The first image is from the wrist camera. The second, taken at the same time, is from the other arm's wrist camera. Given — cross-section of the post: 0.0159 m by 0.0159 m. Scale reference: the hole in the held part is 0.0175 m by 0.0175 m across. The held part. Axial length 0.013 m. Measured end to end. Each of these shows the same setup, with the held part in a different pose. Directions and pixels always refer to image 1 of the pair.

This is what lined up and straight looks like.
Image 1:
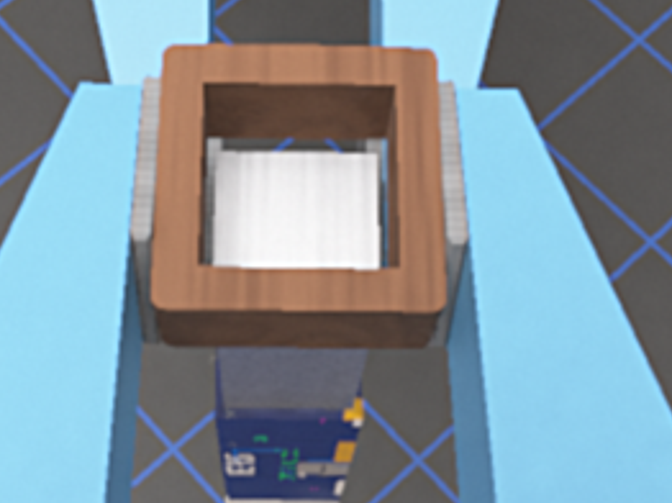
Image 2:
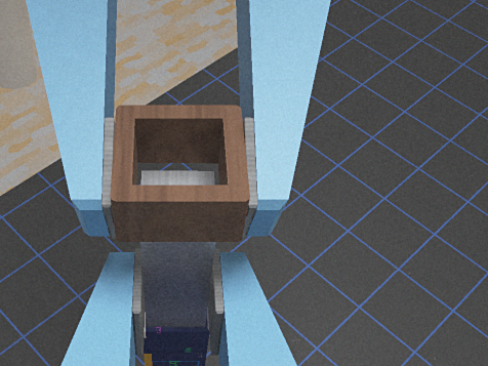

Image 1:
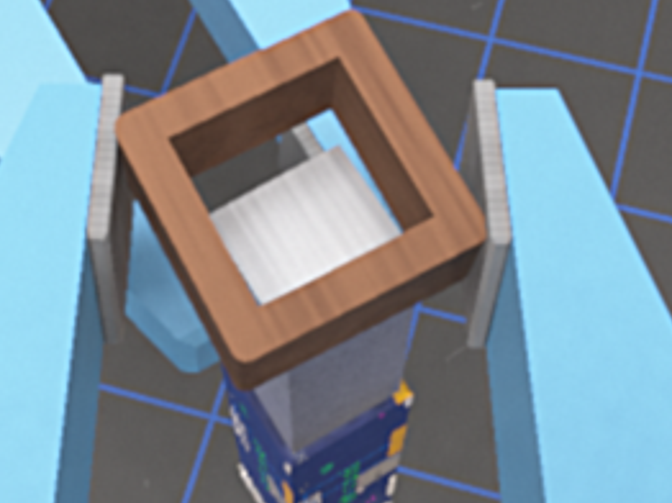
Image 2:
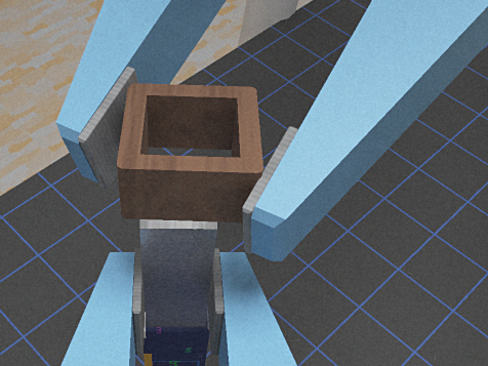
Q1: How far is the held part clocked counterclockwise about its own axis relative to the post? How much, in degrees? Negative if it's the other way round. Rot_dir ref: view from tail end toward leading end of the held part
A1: -3

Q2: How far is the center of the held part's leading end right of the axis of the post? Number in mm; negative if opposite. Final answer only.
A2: -1.8

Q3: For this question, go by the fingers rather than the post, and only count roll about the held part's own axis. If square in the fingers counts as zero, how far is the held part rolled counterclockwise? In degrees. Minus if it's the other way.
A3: 29

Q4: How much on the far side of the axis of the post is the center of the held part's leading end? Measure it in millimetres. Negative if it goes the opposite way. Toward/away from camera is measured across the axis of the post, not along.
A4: -1.0

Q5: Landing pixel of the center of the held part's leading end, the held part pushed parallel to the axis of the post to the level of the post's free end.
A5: [296, 249]

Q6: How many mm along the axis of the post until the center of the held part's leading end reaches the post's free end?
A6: 6.8 mm

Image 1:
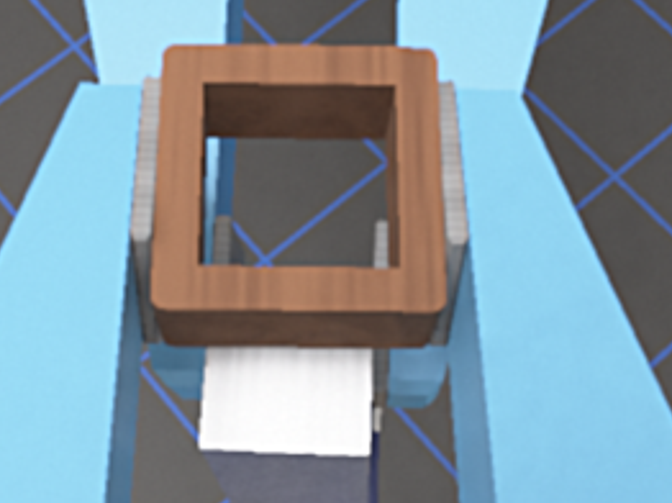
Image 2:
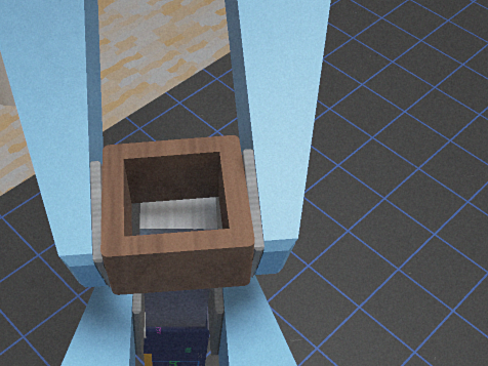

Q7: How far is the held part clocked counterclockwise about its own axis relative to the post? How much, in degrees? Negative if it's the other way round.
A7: 3

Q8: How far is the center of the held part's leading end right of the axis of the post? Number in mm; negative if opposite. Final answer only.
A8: 3.0

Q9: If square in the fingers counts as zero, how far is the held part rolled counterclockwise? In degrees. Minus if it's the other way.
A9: 0

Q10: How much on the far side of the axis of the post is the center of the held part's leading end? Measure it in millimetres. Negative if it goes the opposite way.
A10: 12.9

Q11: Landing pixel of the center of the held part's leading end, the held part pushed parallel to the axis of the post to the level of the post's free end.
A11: [298, 239]

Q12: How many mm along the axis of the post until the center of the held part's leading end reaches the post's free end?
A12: 4.8 mm

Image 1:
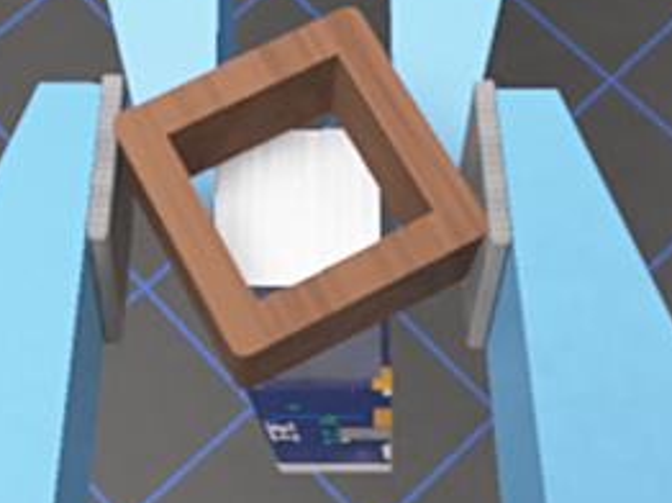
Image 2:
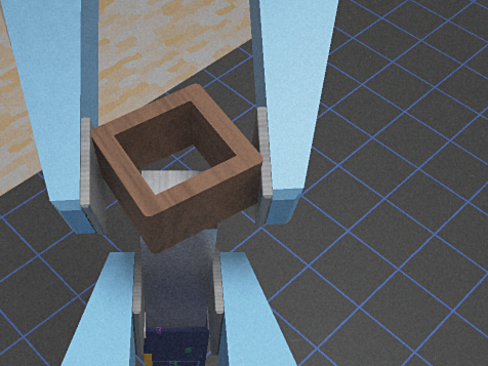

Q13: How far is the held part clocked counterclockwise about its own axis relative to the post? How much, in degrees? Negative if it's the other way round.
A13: 29

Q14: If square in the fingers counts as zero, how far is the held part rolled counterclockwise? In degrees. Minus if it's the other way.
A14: 29

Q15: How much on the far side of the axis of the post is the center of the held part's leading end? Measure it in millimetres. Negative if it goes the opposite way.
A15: -2.1

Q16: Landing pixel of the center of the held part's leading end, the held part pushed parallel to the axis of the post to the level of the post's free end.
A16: [296, 226]

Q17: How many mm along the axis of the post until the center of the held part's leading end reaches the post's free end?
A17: 1.3 mm

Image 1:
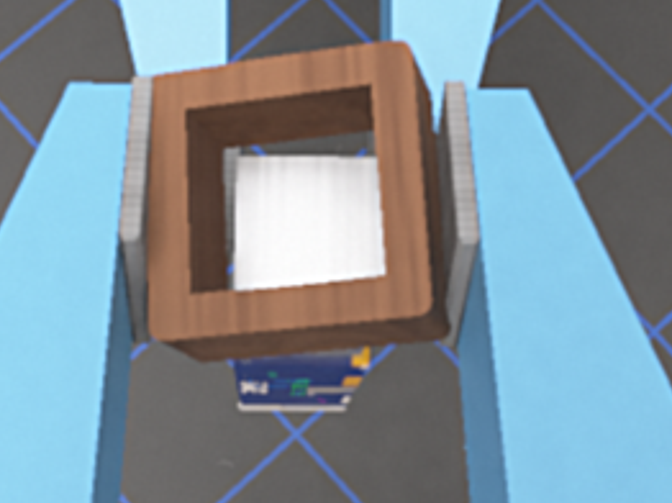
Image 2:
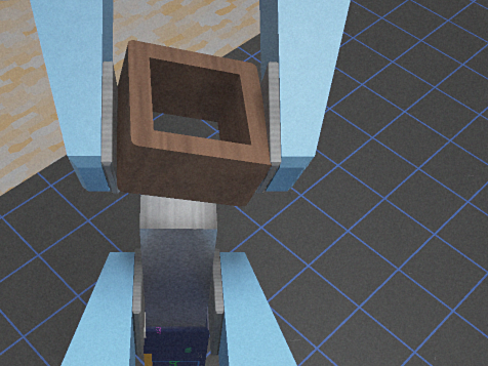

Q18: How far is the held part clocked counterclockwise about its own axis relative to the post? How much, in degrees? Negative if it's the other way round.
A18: 4

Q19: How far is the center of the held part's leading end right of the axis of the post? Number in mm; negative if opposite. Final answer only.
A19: -0.1

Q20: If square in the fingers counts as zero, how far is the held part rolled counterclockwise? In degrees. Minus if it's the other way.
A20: 3

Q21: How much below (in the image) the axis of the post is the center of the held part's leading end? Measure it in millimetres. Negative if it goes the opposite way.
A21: 2.2

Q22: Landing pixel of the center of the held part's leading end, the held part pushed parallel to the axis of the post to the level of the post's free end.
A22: [309, 249]

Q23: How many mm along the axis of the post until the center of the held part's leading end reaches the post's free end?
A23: 12.3 mm
